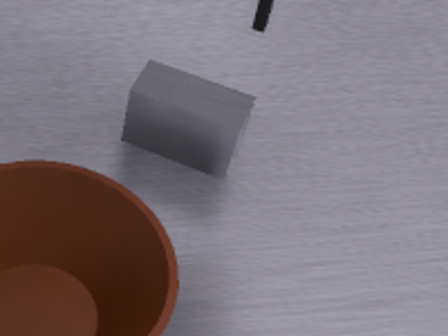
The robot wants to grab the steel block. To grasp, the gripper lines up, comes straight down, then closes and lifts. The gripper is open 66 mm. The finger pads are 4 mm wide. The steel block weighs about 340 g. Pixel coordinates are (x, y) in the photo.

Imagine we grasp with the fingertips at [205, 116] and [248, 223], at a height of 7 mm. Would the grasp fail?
Yes
